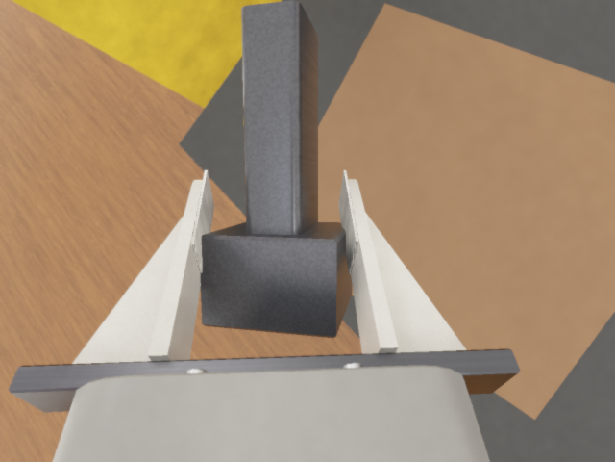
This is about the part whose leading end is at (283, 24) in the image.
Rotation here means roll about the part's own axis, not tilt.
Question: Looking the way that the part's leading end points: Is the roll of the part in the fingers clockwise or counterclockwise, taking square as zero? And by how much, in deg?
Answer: 16.9° counterclockwise

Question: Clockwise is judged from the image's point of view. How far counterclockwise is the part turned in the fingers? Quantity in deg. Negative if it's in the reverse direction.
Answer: 16.9
